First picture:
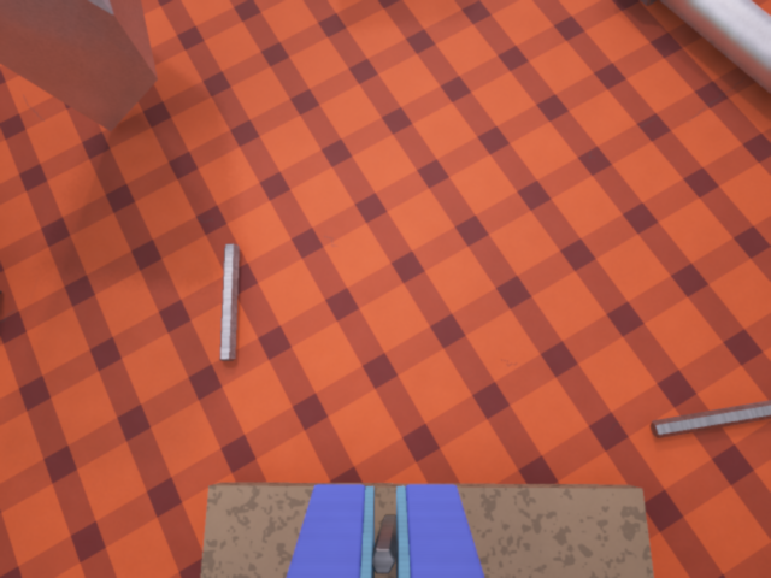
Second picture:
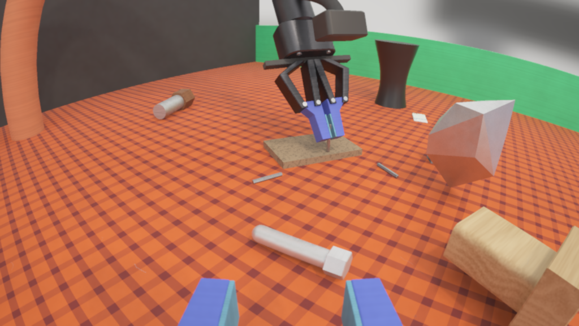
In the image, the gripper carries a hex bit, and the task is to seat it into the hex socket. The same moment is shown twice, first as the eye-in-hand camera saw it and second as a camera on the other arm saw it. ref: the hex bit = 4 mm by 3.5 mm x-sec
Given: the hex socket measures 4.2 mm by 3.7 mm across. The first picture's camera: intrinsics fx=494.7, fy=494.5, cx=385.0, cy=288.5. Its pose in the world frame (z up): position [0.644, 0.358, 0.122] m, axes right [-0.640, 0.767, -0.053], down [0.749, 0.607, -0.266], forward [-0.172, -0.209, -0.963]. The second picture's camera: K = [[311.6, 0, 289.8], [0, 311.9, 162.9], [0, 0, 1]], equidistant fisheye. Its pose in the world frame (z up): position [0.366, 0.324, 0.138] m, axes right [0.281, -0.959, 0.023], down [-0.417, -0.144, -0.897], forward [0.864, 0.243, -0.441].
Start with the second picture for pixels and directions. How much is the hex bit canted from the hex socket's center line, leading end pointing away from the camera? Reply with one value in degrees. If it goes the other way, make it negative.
+0.1

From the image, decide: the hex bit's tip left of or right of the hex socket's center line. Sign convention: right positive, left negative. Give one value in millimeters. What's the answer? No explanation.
0

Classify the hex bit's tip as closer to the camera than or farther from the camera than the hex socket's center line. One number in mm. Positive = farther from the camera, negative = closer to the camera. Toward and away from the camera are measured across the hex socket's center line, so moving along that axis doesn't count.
0

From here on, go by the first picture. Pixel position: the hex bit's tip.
(390, 523)

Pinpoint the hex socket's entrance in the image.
(390, 524)

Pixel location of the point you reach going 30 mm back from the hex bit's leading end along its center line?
(382, 561)

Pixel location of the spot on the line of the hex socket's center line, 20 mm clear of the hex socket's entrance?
(385, 546)

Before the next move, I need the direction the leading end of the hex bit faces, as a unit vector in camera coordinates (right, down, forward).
[0.05, 0.27, 0.96]

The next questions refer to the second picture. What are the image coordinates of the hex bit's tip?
(327, 151)

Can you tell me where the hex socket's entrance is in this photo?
(327, 151)

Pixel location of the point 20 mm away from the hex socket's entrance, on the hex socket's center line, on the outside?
(329, 133)

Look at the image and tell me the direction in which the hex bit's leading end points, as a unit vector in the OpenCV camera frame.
[-0.02, 0.90, 0.44]

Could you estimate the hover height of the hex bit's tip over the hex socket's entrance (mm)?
0 mm

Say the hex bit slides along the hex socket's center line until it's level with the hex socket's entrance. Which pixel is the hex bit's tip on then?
(327, 151)

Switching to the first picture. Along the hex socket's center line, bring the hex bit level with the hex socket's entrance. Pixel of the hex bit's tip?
(390, 523)

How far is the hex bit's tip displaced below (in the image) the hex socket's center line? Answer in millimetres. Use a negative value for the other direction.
0
